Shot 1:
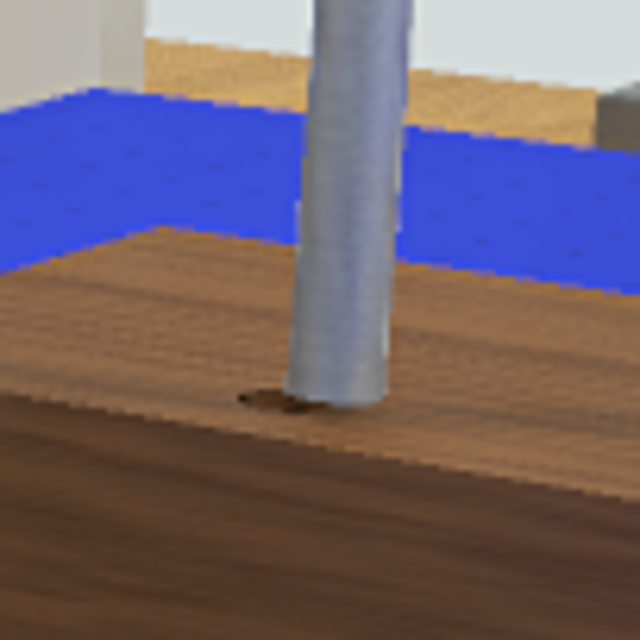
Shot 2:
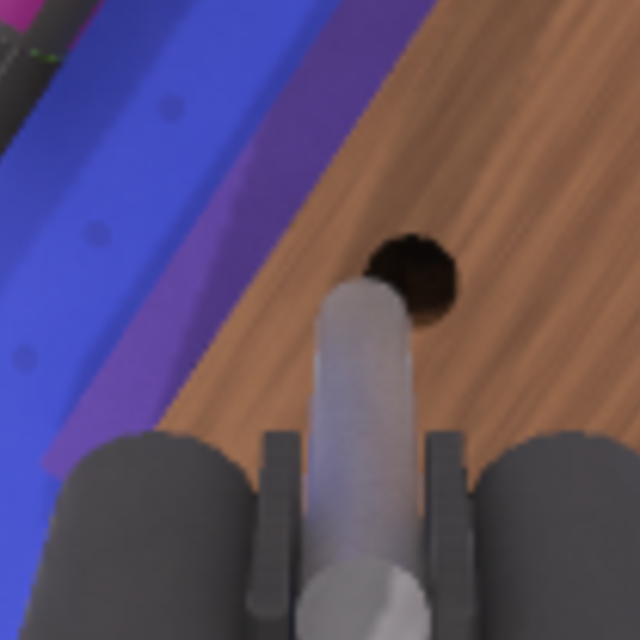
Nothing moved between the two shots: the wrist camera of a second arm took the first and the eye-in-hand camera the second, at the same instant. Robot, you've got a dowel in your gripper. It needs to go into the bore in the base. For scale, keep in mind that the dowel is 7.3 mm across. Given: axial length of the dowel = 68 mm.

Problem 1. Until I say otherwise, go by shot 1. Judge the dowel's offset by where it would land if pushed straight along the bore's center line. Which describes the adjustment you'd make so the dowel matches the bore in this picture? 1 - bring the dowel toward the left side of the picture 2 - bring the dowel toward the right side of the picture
1
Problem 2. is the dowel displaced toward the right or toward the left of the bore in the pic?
toward the right
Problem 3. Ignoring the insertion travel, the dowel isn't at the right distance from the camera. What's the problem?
It's too close to the camera.
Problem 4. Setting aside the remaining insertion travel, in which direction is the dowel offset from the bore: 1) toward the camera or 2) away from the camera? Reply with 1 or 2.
1
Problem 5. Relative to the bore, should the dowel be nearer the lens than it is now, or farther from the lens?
Farther
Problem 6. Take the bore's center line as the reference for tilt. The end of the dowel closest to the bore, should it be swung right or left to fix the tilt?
It should be swung right.
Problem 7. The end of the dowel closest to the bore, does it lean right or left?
It leans left.
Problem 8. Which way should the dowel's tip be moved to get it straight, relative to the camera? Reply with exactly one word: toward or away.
away
